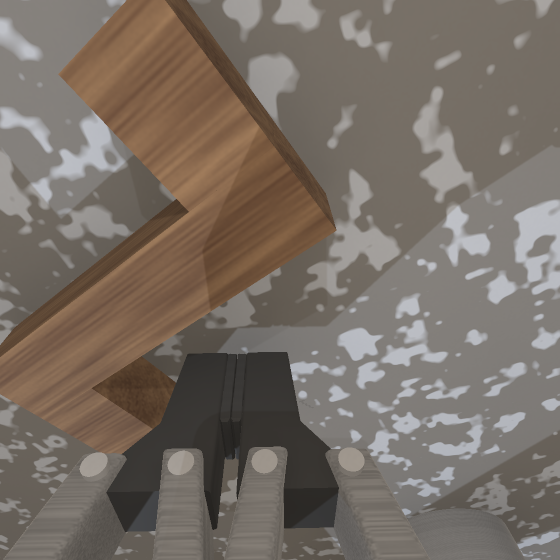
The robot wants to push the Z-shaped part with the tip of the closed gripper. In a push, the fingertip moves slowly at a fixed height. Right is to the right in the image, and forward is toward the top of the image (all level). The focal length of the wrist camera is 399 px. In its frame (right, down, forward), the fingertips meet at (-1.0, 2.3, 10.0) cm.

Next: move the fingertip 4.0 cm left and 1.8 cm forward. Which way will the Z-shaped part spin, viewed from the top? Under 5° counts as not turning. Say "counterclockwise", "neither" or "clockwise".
clockwise
